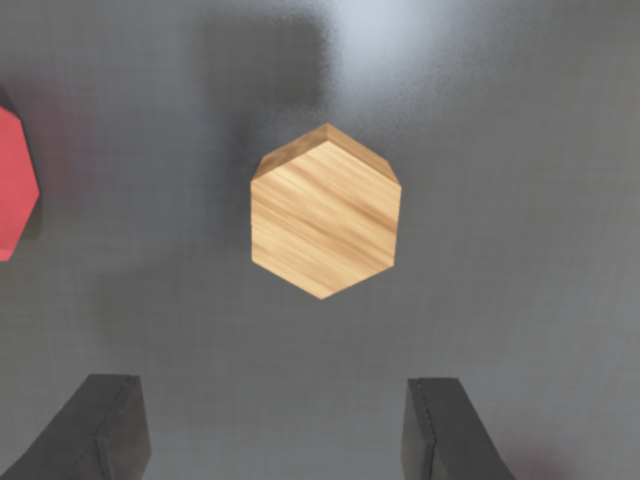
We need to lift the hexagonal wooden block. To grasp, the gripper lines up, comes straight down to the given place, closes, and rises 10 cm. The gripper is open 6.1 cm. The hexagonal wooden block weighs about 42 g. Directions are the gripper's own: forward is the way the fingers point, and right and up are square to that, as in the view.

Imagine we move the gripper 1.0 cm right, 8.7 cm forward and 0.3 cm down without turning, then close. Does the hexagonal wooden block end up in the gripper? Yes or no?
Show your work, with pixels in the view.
Open fingertips: (244, 270) and (395, 271)
Their height above the table: 0.6 cm
Way in: clear.
The fingers overlap it by 3.0 cm from their tips.
They meet a corner or a slope.
That's too steep for friction to hold.
Answer: No
